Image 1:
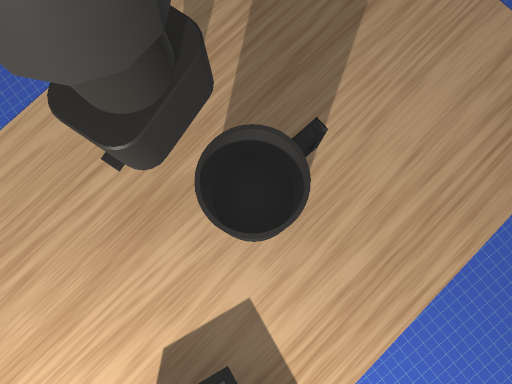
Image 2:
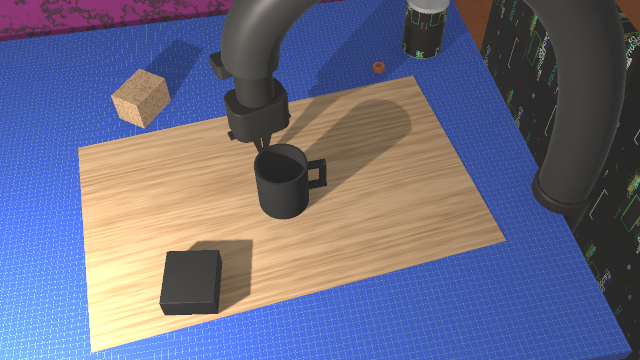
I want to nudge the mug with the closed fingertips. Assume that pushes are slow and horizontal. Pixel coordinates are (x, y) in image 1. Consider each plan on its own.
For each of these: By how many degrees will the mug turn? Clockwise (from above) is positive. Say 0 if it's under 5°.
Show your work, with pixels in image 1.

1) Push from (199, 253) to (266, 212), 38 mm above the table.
Center of mass: (259, 185)
Looking along the push, its line passes 21 mm right of the center of mass.
Pushing on the right turns it counterclockwise.
Answer: -23

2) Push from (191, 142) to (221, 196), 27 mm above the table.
Center of mass: (259, 185)
Looking along the push, its line passes 30 mm right of the center of mass.
Pushing on the right turns it counterclockwise.
Answer: -20
